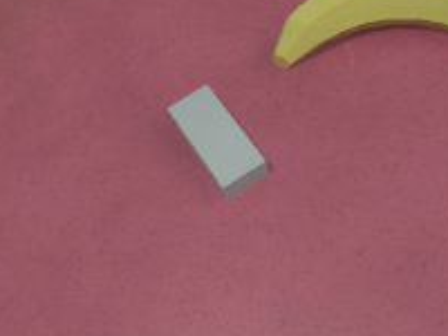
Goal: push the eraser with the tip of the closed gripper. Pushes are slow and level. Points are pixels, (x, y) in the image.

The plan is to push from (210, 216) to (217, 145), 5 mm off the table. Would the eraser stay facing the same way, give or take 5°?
No.
